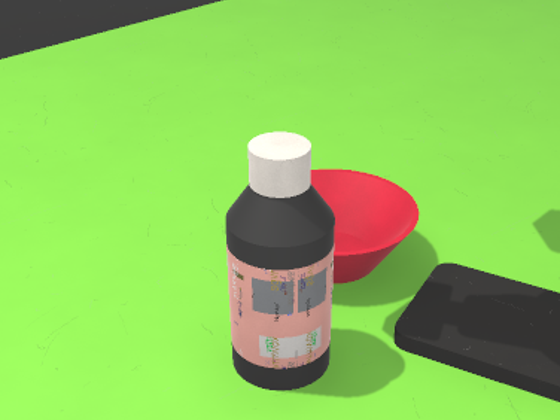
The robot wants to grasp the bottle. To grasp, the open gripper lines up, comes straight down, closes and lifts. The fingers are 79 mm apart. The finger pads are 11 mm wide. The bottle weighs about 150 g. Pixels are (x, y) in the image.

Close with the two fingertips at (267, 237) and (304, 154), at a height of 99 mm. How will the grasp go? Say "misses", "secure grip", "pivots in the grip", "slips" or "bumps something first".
secure grip
